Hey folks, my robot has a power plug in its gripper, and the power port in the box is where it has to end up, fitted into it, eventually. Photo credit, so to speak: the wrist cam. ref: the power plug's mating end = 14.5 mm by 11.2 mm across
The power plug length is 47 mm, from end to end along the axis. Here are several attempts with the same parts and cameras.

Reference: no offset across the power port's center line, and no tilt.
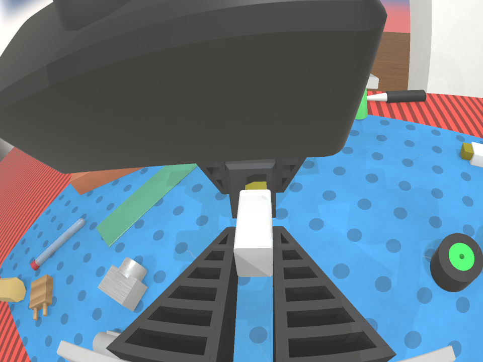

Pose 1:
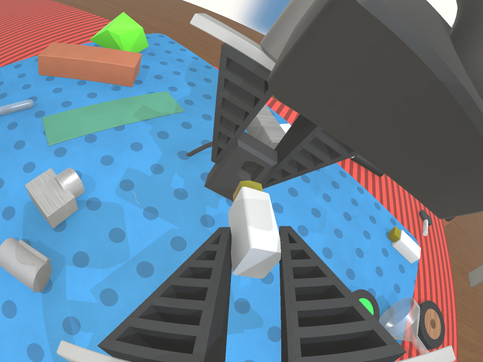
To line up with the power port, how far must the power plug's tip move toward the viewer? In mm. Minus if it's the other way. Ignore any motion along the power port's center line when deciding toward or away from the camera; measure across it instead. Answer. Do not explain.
1.7
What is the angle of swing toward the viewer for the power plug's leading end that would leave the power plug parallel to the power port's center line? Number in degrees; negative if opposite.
0
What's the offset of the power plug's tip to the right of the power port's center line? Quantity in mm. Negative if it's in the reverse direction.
-0.8
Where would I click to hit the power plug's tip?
(246, 190)
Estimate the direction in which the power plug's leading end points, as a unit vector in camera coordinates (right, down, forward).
[-0.09, -0.61, 0.79]

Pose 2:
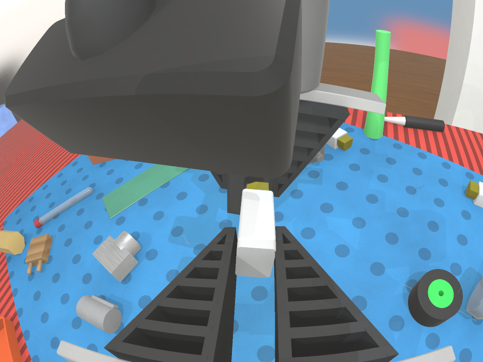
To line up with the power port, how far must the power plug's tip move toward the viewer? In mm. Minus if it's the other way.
-5.5
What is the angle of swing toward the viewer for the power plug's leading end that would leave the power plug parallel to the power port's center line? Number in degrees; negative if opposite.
2
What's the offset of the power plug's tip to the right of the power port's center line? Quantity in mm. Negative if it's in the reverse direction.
2.8
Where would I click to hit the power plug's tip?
(256, 192)
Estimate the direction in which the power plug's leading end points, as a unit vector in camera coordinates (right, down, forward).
[0.06, -0.57, 0.82]

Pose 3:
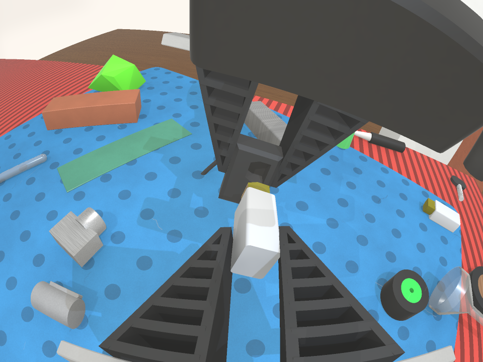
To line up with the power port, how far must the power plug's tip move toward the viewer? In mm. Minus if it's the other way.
4.5
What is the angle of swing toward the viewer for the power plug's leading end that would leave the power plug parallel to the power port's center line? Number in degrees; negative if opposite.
-1
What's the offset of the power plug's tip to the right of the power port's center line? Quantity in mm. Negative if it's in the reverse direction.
-1.5
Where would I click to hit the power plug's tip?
(254, 192)
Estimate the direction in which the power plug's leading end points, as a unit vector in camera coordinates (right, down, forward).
[0.03, -0.57, 0.82]
